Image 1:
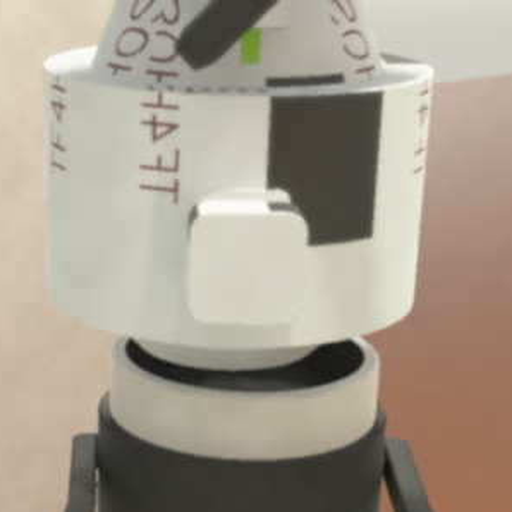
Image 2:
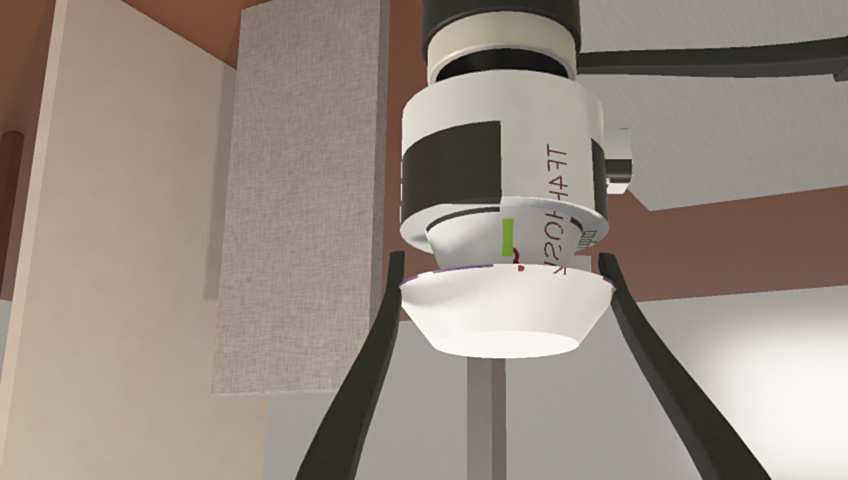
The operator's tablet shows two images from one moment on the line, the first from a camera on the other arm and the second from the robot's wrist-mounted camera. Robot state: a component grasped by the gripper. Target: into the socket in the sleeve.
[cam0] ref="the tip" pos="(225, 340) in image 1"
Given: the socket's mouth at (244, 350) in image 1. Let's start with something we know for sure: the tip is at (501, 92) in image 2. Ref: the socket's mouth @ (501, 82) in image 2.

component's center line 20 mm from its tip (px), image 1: (231, 182)
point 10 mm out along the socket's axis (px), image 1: (247, 273)
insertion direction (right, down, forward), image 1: [-0.01, 0.93, 0.37]
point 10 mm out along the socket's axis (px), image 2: (502, 122)
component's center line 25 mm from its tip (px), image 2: (502, 194)
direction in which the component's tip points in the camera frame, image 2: [0.01, -0.95, 0.30]
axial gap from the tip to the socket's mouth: 1 mm
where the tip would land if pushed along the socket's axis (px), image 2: (501, 87)
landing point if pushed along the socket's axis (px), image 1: (225, 350)
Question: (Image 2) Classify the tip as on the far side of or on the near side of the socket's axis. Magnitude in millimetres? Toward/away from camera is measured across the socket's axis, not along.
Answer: 2 mm to the far side
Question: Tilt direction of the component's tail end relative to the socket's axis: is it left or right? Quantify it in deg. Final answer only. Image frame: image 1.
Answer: 0°
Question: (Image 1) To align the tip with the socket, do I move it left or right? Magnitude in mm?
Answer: 2 mm right
